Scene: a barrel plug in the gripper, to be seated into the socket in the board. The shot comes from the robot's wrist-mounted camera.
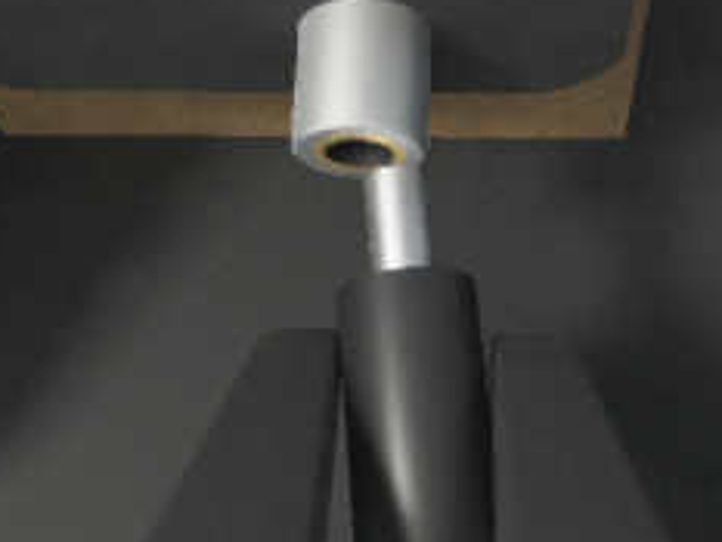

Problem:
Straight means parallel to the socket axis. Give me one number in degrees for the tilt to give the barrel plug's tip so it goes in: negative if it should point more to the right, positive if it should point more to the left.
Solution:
-7°
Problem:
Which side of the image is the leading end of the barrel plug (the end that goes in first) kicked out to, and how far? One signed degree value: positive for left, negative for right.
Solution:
7°
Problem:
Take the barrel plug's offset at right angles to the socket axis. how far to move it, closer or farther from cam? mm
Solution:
closer, 2.4 mm
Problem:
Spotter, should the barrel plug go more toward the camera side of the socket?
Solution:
Yes
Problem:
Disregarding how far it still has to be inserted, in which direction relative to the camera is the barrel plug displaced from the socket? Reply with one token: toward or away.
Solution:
away
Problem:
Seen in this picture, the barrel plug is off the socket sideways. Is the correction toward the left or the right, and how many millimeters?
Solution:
Toward the left, 3.1 mm
